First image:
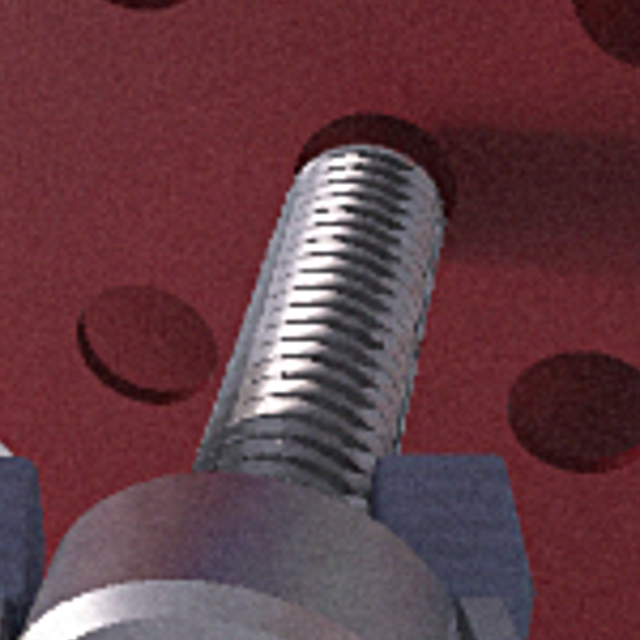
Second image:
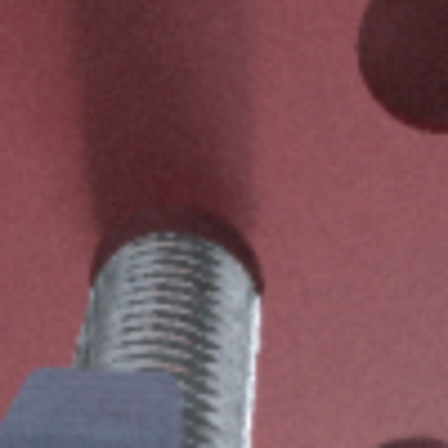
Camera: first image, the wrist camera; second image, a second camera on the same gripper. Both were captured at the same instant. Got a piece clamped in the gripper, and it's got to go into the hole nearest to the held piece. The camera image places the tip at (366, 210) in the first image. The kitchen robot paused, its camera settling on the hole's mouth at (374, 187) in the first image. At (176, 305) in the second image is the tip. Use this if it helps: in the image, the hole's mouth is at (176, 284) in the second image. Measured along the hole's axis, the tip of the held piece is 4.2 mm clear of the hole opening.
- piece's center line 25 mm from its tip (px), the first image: (326, 357)
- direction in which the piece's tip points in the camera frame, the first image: [0.21, -0.62, 0.76]
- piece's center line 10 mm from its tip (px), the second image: (167, 355)
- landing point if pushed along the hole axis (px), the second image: (179, 285)
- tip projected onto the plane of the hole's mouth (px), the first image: (373, 189)
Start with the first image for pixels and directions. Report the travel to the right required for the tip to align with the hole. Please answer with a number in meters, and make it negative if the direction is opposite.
0.0000
